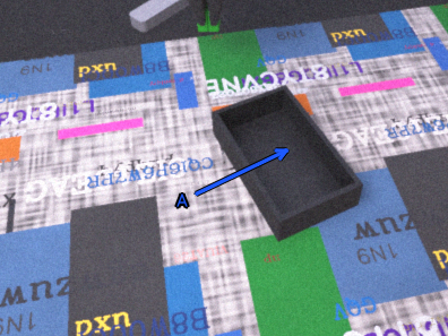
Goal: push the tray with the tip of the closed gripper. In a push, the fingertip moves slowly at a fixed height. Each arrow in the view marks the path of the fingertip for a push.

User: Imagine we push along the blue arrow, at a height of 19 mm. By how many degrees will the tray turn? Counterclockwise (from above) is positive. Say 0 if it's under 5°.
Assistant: 0
